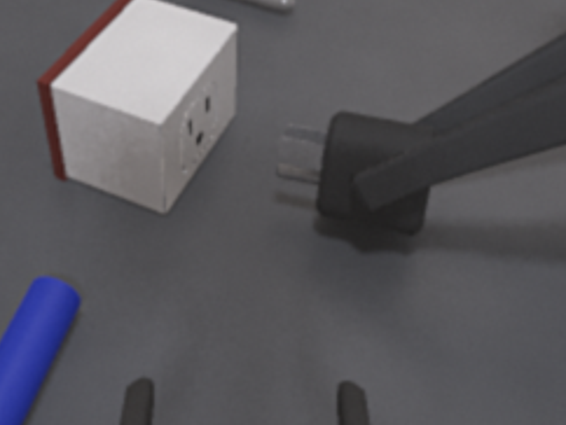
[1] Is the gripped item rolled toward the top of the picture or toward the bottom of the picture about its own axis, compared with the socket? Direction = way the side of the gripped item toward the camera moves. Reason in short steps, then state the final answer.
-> Across its tip, its midline runs from x=276, y=175 to x=283, y=130
Matched to the socket, that would run from x=279, y=170 to x=280, y=135
So it's rolled about 24° toward the top of the picture
Answer: Up

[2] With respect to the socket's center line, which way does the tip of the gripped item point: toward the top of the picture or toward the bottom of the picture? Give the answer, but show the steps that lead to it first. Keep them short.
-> Tip at x=280, y=153
20 mm back along its center line: x=339, y=165
If it were straight, that would be at x=336, y=173
The difference has a component of 8.4 px toward the top of the picture
At about 3.06 px/mm, that's 8.4 / 3.06 = 2.7 mm
Its rear end leans asin(2.7 / 20) = 8° that way, so its tip points toward the bottom of the picture
Answer: Down

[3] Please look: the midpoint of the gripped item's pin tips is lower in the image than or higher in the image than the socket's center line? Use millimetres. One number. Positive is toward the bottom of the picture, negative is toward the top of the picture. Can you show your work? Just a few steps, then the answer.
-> Tip at x=280, y=153, socket at x=199, y=126
Gap along the axis ≈ 30.2 mm
Pushed straight in, it lands at x=199, y=125
Its miss has a component of 1.4 px toward the top of the picture
Scale that way ≈ 2.91 px/mm
Offset = 1.4 / 2.91 = 0.5 mm
Answer: -0.5

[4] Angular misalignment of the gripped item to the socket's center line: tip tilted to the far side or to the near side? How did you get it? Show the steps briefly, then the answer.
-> If it were straight, the gripped item would be seen about 76° from end-on
It's seen about 82° from end-on
Its rear end leans 82 - 76 = 6° to the far side, so its tip points to the near side
Answer: Near side

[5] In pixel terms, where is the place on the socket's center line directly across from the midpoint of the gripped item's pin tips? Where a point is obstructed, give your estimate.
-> x=279, y=154

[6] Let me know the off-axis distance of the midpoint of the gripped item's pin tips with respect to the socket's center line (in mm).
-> 0.7
